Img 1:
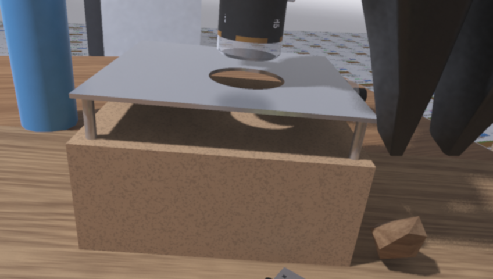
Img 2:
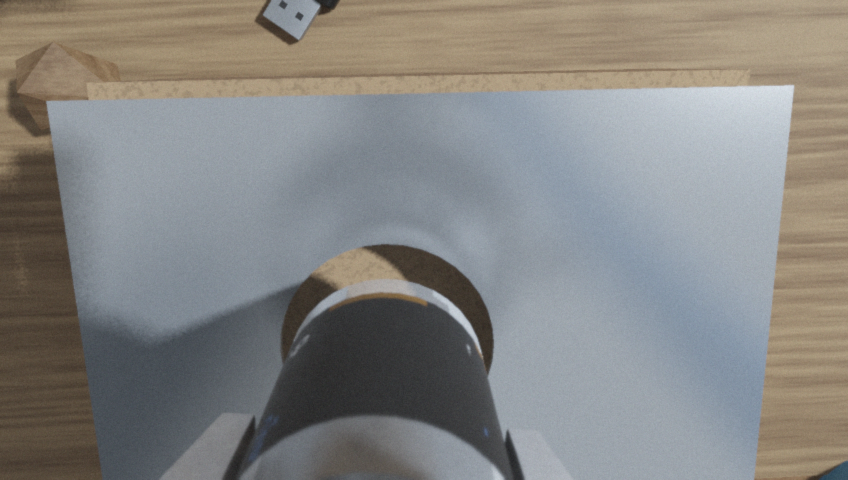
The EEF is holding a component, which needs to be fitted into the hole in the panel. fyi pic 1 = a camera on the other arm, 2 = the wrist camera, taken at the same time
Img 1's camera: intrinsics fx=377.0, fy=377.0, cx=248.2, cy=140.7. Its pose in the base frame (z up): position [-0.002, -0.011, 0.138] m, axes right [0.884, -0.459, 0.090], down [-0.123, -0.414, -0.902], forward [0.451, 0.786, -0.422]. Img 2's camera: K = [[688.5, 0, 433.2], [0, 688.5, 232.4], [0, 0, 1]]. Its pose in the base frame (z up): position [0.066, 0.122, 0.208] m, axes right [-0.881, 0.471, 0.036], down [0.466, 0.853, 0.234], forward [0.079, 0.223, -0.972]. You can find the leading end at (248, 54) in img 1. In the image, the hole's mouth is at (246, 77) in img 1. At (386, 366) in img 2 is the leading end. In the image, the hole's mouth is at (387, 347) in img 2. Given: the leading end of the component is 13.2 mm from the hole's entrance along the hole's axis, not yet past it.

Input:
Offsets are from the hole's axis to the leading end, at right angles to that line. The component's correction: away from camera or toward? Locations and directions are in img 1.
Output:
Away from the camera.

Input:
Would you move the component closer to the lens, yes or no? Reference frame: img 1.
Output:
No

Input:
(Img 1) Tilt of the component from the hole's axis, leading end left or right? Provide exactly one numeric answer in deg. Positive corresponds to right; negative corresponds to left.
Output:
0

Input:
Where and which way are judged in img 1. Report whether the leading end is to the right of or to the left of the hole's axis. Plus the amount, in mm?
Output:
0.2 mm left
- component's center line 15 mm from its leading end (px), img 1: (251, 25)
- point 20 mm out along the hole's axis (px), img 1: (250, 40)
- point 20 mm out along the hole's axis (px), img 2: (384, 394)
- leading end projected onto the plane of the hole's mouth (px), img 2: (388, 338)
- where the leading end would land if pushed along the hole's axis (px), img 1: (246, 78)
